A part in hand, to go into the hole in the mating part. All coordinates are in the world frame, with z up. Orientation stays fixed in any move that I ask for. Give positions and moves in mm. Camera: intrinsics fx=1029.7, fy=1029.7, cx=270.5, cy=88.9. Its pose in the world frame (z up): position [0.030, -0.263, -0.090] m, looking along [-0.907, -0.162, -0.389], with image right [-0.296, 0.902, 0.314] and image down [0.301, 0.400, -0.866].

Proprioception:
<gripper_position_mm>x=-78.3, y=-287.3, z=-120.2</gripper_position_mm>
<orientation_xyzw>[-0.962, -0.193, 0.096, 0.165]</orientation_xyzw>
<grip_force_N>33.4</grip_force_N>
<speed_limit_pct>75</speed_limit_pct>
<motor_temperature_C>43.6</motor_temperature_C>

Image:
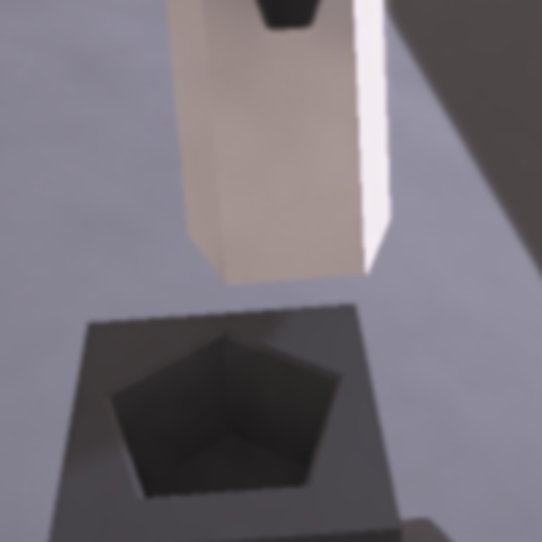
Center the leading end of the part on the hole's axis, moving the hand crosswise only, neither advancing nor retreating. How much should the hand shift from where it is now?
x=19.7, y=-1.2, z=-3.0
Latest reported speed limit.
75%
